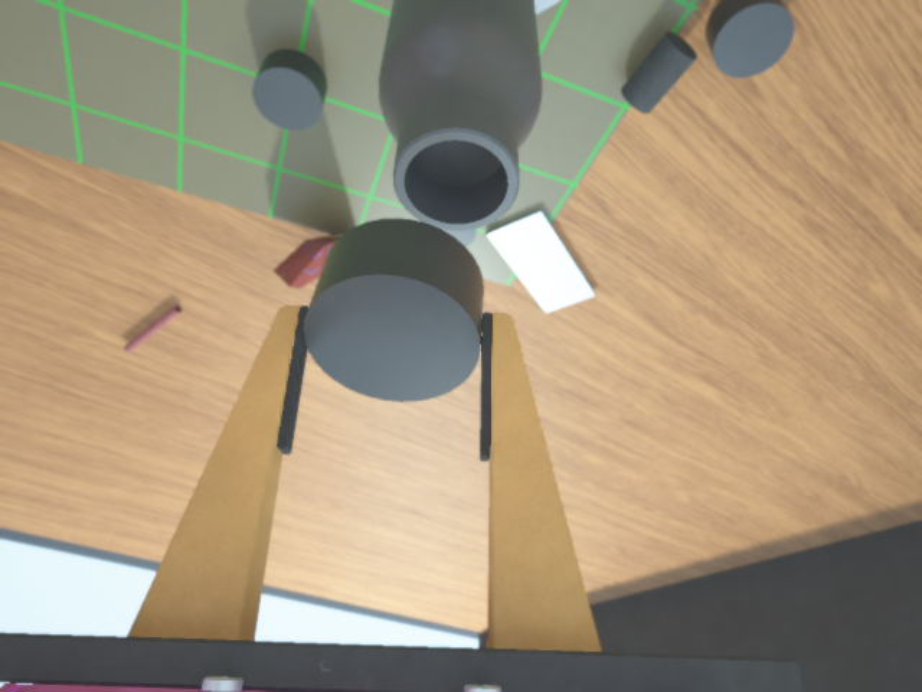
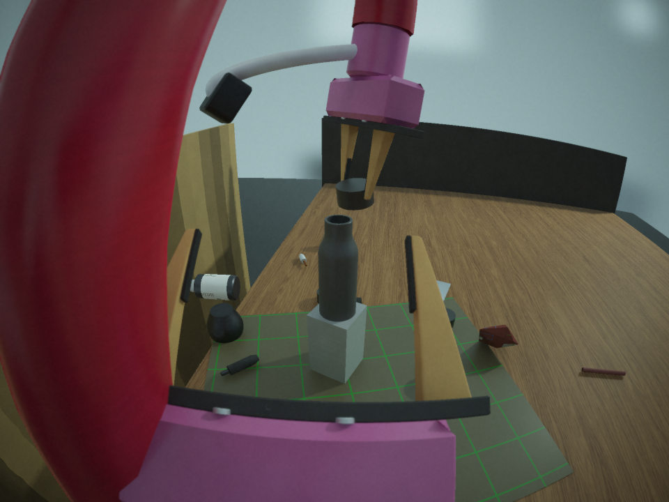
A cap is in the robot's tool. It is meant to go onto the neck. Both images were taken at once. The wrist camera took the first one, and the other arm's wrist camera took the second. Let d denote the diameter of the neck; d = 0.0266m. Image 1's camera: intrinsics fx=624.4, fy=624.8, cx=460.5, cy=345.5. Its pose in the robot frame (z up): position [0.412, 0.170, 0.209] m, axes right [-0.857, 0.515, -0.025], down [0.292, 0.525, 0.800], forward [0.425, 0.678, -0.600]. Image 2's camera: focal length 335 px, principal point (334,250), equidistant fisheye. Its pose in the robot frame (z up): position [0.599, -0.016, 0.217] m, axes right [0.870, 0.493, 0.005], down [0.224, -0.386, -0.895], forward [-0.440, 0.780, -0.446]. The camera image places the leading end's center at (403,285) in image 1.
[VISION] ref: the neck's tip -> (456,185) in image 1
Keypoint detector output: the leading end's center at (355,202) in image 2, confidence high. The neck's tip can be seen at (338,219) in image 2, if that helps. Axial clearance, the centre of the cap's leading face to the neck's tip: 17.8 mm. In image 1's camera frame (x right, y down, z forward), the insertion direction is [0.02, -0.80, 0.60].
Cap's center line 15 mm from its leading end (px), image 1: (393,335)
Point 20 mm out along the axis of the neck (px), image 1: (453,252)
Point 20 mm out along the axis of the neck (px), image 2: (338,198)
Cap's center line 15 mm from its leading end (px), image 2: (354,187)
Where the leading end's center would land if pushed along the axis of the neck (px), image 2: (355,220)
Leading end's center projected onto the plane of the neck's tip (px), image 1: (410,227)

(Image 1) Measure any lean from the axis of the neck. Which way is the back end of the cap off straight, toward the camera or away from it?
Toward the camera, by 8°.

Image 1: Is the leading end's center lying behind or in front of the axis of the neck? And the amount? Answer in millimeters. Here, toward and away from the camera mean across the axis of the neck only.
Behind, 12.9 mm

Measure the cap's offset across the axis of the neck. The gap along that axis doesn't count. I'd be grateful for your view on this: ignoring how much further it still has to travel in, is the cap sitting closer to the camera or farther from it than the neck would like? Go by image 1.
farther

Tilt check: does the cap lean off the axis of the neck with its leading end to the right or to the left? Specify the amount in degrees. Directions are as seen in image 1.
Right, 3°

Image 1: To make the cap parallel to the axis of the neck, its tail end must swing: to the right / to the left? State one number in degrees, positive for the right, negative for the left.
3
